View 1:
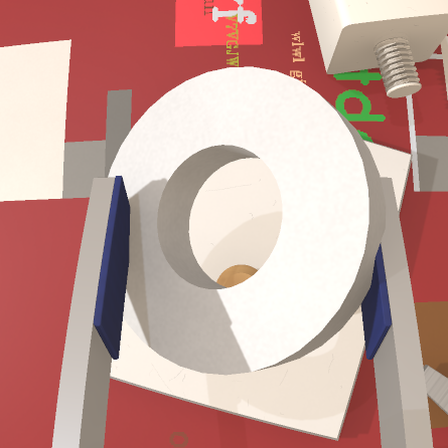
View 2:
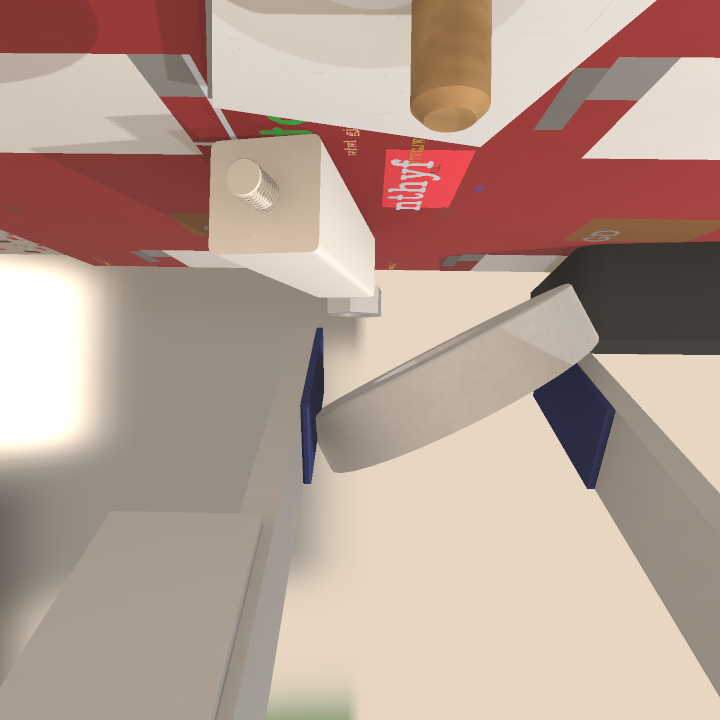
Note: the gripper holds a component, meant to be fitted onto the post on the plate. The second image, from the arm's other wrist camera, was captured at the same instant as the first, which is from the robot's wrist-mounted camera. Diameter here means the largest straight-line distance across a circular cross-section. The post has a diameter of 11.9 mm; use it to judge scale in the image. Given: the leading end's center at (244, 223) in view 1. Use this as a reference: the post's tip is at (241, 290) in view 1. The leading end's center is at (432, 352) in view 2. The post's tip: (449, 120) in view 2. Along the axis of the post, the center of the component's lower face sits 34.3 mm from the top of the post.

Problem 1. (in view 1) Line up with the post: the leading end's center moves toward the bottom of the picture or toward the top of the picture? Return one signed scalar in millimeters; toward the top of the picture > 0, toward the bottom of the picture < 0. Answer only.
-10.5

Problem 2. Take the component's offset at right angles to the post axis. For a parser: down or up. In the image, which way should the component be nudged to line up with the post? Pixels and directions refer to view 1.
down

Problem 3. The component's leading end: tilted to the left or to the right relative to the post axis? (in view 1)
right

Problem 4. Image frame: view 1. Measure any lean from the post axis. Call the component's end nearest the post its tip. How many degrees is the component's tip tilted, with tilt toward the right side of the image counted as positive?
29°

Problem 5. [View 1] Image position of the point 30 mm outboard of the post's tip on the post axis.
(240, 287)

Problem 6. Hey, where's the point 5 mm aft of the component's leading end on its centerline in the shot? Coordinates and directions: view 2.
(446, 378)

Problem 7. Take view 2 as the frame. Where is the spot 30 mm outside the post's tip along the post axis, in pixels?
(446, 320)

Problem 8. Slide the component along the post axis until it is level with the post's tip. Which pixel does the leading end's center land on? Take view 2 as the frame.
(435, 150)

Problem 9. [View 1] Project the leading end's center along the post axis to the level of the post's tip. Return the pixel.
(244, 243)

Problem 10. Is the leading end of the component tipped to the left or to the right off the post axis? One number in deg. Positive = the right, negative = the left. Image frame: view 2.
-28

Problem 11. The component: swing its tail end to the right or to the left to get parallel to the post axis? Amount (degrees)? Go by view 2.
28 degrees left

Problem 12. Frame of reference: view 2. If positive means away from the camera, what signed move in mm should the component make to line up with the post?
-10.2 mm

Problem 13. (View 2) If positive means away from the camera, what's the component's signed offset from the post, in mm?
+10.2 mm
